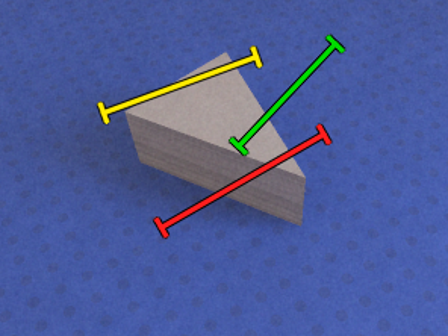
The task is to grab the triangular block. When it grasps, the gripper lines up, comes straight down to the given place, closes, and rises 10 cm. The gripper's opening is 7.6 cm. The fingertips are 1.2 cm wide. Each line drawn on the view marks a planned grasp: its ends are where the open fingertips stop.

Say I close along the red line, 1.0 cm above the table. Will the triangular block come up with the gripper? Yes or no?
Yes
